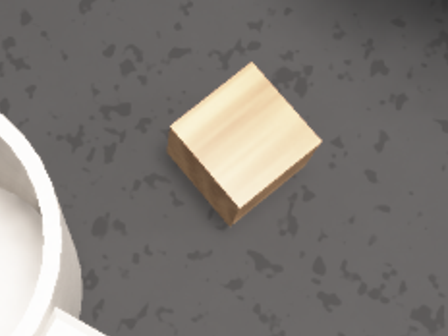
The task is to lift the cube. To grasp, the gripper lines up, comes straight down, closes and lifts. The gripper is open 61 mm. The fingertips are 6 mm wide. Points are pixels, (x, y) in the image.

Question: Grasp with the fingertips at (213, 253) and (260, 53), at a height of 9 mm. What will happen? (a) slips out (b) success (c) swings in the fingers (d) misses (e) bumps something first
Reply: b
